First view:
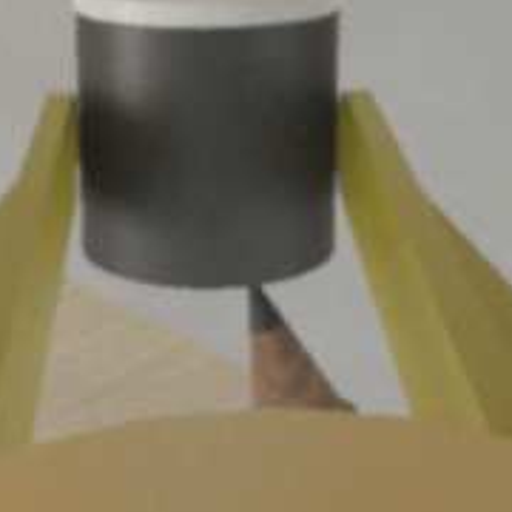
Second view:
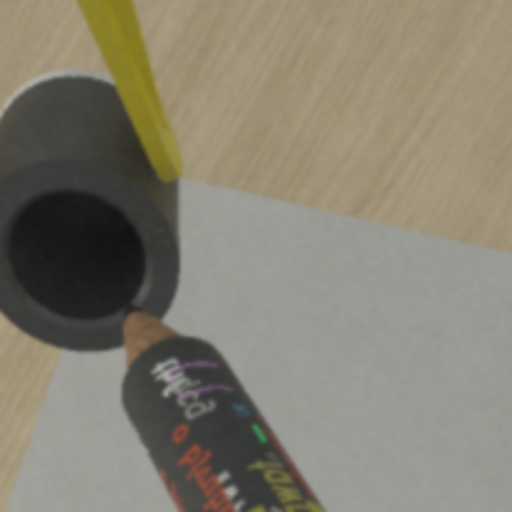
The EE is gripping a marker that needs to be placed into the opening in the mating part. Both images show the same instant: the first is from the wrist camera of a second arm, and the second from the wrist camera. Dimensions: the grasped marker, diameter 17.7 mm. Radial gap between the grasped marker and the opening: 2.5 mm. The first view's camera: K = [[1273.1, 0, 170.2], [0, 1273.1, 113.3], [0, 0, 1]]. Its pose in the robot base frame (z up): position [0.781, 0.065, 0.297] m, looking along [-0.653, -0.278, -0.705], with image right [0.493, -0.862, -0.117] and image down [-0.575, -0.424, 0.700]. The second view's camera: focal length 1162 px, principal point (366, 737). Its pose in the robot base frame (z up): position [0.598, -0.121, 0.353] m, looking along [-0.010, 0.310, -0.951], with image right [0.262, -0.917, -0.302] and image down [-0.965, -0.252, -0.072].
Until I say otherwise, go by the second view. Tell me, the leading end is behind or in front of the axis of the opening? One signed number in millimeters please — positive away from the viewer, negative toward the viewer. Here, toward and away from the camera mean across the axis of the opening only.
1.8
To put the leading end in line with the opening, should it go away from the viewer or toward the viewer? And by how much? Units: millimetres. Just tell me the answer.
1.8 mm toward
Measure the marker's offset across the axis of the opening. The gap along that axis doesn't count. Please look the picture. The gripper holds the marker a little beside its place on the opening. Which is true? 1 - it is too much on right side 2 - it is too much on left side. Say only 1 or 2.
1
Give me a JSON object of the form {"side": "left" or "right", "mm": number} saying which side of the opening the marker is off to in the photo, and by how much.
{"side": "right", "mm": 8.7}
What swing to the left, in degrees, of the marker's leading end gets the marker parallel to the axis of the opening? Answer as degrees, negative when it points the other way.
-18.0
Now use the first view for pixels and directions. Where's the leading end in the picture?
(253, 285)
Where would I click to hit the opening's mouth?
(208, 243)
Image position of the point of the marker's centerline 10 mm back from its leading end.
(273, 345)
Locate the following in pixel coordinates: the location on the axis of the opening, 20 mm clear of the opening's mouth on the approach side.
(208, 379)
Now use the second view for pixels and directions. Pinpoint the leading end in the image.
(128, 307)
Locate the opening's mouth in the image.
(77, 262)
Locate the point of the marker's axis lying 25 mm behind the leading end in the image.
(175, 387)
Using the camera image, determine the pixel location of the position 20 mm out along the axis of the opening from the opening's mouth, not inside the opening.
(71, 326)
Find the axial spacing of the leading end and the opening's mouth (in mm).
8.6
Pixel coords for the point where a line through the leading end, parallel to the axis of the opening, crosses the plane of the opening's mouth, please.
(129, 280)
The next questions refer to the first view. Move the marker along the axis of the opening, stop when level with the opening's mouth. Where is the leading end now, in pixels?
(253, 228)
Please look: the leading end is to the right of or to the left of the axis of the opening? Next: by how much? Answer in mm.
6.3 mm right
